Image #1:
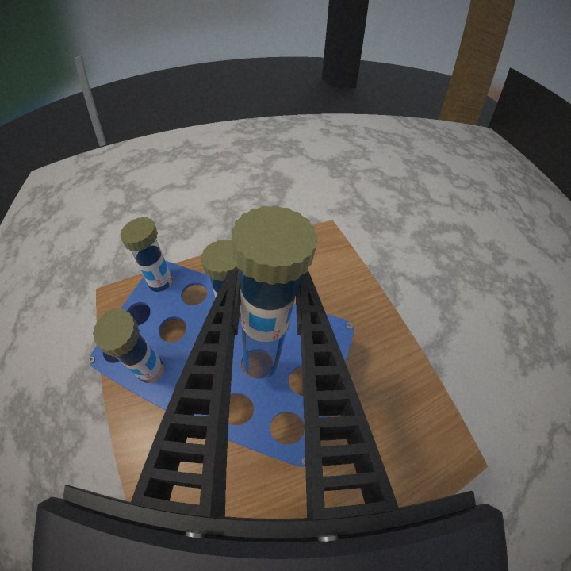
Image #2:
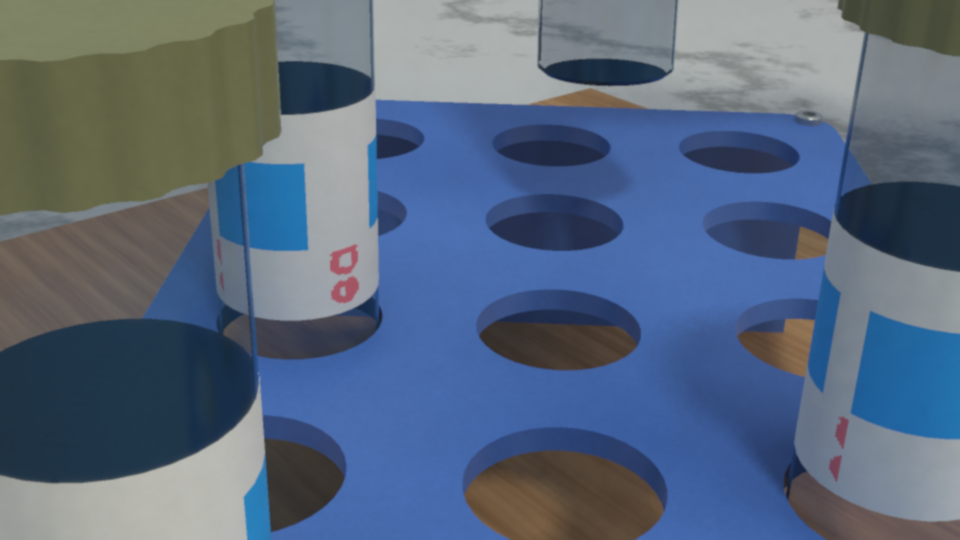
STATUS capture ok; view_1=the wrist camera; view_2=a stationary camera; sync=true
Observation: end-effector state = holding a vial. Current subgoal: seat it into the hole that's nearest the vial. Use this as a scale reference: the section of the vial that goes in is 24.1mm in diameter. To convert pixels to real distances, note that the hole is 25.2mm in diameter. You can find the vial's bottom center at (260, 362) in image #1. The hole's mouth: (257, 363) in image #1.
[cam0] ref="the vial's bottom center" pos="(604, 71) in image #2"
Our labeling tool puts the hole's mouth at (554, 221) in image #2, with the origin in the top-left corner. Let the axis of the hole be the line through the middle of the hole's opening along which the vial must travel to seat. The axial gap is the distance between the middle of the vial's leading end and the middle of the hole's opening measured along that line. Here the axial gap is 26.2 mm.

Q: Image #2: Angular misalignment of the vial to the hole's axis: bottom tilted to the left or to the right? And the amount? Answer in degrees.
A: 1° right

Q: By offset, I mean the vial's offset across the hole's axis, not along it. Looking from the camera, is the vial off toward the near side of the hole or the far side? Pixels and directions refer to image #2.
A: Far side

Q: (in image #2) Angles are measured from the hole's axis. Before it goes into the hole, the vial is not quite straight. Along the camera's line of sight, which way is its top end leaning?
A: Away from the camera

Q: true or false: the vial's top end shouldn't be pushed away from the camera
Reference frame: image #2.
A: true
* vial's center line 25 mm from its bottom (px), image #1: (262, 348)
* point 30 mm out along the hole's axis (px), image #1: (254, 347)
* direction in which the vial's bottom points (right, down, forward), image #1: [-0.11, 0.58, 0.81]
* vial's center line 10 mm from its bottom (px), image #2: (607, 14)
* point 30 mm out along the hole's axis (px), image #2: (563, 60)
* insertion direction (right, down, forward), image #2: [-0.02, 0.89, 0.45]
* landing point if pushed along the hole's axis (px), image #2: (595, 206)
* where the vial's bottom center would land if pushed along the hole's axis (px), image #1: (261, 375)

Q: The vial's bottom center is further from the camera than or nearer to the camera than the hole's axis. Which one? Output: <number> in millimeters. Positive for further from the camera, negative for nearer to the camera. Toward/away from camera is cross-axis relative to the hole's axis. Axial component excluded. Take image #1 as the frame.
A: -10.2
